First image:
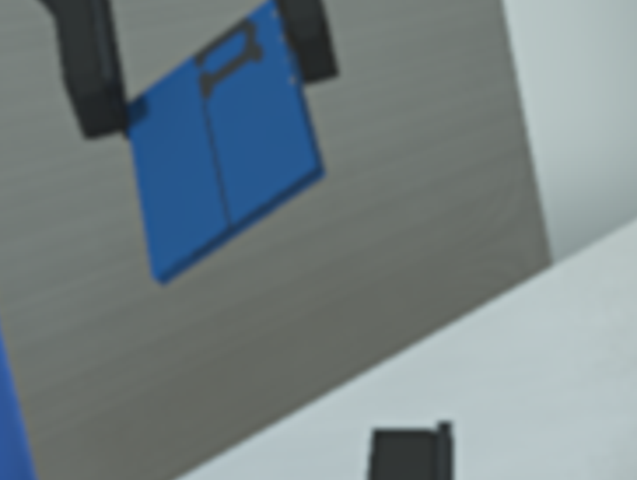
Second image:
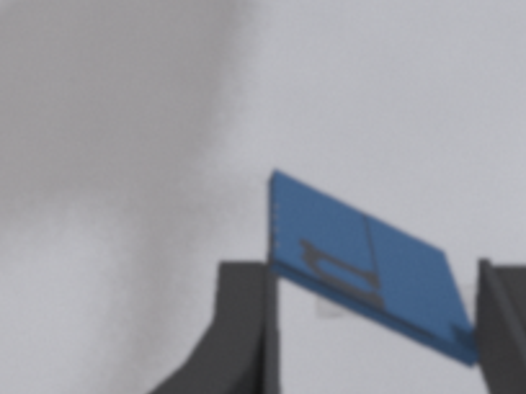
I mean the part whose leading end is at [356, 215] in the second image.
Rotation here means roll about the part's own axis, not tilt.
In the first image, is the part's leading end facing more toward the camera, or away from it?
toward
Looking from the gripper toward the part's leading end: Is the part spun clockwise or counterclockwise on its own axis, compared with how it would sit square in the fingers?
clockwise
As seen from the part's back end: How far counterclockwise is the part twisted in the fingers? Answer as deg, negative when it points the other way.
-26
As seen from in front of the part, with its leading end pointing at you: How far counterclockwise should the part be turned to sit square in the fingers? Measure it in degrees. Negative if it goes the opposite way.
-26
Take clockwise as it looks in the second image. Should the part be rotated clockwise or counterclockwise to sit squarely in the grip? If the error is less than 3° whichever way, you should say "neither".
counterclockwise
